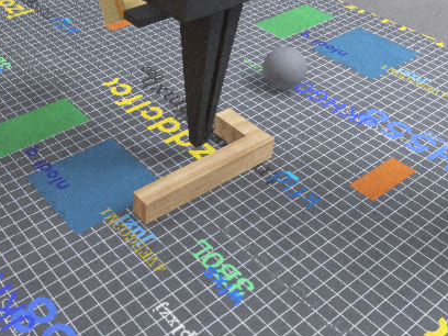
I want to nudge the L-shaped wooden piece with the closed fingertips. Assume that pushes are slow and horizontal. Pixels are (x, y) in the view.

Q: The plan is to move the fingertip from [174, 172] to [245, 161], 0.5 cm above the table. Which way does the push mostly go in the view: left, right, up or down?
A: right

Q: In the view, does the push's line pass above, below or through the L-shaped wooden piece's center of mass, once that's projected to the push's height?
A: Through it

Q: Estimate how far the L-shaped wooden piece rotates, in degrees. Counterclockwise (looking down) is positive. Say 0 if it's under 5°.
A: 0
